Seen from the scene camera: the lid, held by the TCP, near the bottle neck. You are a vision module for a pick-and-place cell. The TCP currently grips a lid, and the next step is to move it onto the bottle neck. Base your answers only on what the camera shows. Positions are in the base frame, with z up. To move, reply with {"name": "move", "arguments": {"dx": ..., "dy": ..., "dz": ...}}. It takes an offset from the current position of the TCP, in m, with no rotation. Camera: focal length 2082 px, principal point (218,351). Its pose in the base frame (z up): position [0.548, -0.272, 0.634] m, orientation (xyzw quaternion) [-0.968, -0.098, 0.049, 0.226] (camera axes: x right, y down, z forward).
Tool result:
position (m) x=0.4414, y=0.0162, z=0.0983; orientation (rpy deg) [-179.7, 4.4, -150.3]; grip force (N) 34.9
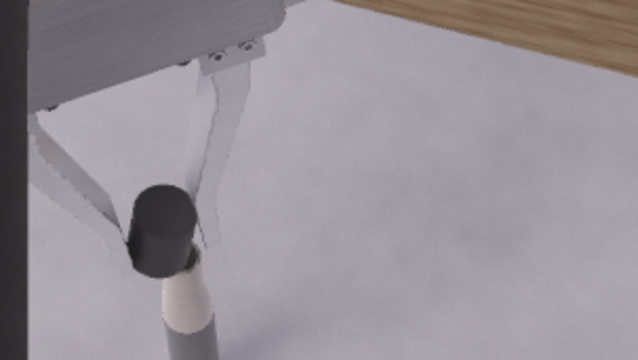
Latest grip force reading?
34.9 N

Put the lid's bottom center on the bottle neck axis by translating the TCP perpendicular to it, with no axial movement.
{"name": "move", "arguments": {"dx": 0.0060, "dy": 0.0031, "dz": 0.0000}}
